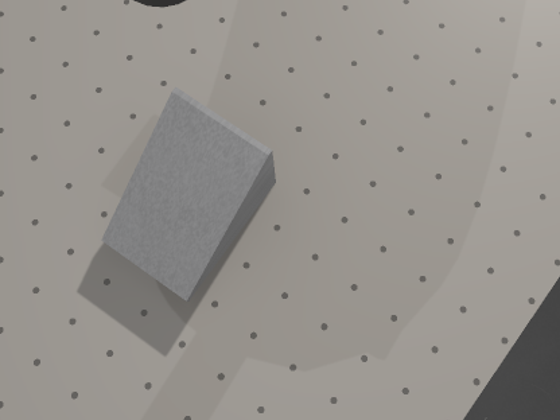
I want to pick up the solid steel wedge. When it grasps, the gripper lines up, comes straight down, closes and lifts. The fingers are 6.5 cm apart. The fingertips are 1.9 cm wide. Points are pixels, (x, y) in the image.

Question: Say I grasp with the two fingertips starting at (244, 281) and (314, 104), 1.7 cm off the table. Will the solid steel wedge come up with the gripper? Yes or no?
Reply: No
